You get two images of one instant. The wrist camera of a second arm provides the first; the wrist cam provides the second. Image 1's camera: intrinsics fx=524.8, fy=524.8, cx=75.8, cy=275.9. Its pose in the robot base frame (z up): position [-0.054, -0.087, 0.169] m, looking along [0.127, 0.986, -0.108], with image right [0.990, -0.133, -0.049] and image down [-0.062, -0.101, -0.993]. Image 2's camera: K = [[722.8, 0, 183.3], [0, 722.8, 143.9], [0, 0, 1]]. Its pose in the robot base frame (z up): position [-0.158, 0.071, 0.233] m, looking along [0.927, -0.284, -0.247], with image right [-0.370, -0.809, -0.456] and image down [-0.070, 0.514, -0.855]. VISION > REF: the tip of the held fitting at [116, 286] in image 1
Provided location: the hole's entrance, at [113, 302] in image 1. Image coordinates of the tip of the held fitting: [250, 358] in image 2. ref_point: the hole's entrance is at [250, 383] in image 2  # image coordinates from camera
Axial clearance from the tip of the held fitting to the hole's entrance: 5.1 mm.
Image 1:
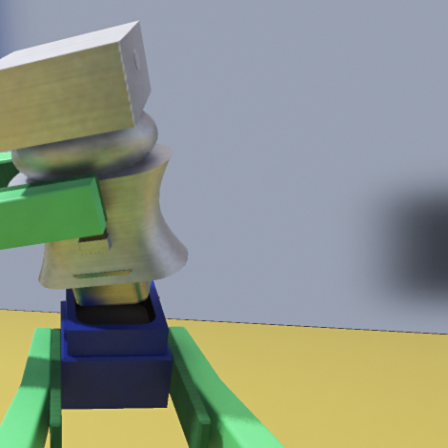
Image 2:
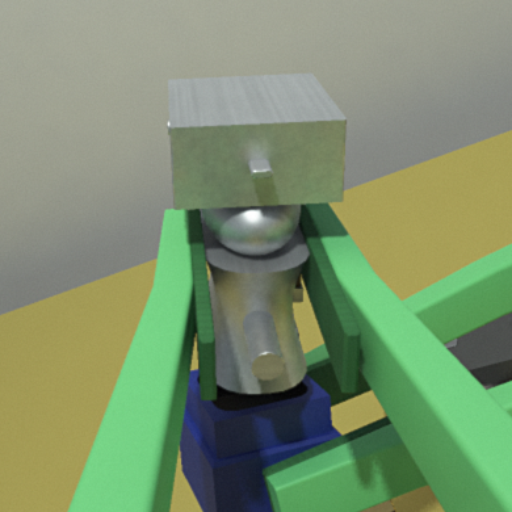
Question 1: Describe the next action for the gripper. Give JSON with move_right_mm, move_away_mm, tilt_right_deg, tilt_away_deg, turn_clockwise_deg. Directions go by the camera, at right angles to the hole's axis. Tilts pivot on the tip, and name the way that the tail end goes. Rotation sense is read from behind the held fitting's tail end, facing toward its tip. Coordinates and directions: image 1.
{"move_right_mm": -0.5, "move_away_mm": 0.4, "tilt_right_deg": 14, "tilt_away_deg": 1, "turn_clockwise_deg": -15}
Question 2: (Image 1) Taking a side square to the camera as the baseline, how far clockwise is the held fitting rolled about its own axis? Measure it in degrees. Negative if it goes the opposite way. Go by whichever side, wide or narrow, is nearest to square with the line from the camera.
+16.1
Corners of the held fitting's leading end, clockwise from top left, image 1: [90, 271], [153, 265], [146, 302], [76, 308]
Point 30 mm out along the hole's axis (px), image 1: [119, 189]
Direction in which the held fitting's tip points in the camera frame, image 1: [0.24, 0.85, 0.47]
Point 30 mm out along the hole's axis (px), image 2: [238, 241]
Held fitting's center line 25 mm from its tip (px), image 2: [249, 251]
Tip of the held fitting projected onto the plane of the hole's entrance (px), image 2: [252, 382]
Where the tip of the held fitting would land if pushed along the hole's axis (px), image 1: [115, 303]
